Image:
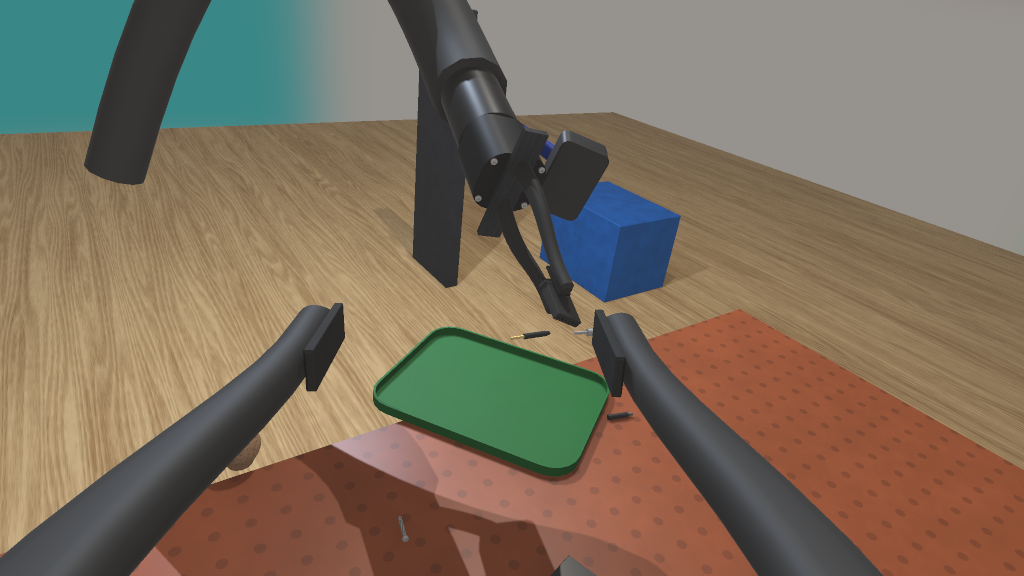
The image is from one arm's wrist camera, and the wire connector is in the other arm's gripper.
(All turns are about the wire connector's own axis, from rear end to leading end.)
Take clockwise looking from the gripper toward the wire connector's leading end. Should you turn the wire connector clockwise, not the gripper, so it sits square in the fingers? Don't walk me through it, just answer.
Yes
